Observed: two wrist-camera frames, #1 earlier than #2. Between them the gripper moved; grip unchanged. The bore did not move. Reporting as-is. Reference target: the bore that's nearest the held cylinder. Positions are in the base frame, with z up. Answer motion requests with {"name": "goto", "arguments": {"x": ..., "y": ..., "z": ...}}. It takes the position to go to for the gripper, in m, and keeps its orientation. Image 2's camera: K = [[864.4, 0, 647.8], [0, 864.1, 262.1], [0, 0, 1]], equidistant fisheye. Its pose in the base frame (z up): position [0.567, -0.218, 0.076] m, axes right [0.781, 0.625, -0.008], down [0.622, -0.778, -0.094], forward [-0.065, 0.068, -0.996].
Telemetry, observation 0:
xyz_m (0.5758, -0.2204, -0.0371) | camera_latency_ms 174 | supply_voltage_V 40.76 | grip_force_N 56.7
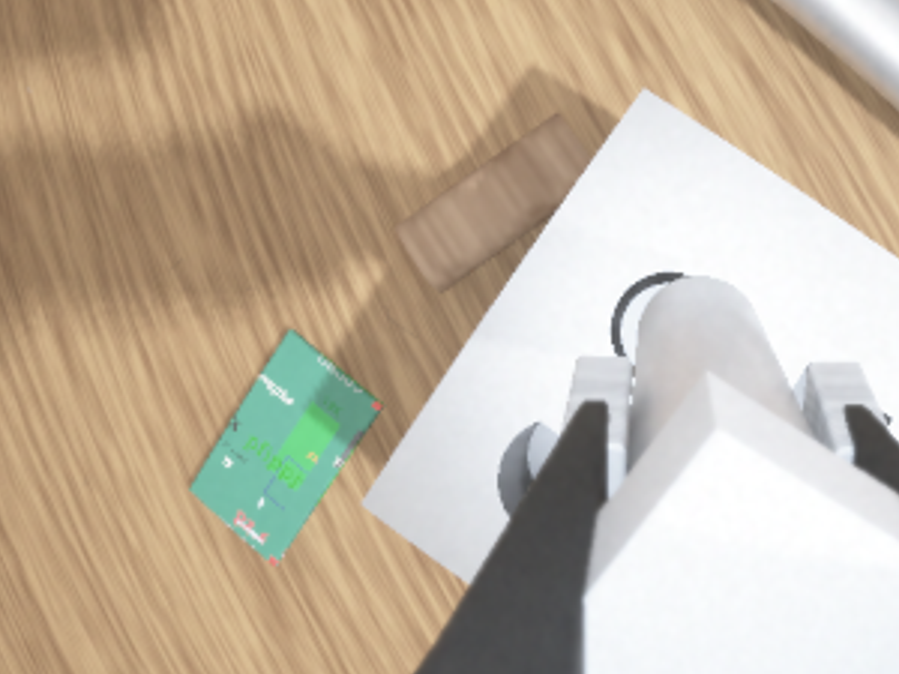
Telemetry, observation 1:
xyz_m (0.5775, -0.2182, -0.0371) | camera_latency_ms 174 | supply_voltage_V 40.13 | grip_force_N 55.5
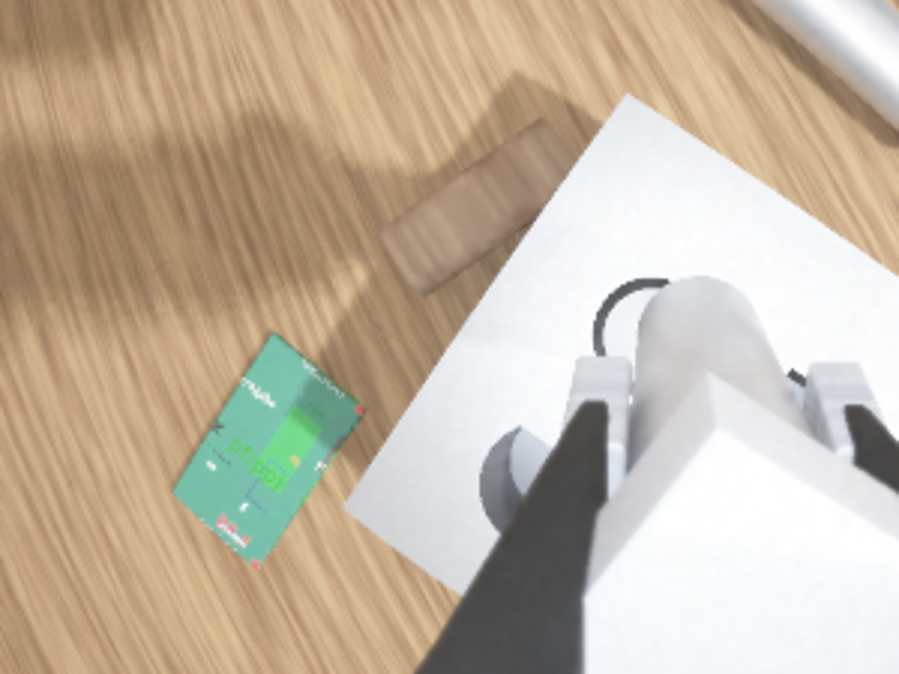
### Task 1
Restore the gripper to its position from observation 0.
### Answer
{"name": "goto", "arguments": {"x": 0.5758, "y": -0.2204, "z": -0.0371}}
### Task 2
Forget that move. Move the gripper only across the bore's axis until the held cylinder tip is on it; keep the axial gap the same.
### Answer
{"name": "goto", "arguments": {"x": 0.5708, "y": -0.2240, "z": -0.0371}}
